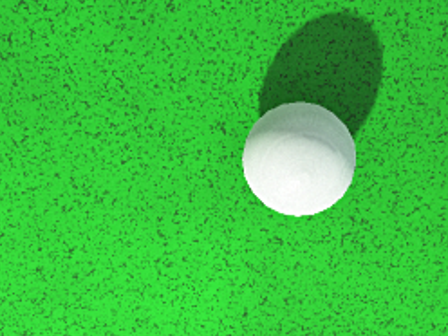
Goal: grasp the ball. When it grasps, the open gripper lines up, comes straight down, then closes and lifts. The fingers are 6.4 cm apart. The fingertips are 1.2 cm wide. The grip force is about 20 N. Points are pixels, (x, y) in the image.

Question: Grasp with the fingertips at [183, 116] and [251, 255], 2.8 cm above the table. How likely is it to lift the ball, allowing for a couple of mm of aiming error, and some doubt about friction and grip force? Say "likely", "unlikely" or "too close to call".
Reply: unlikely
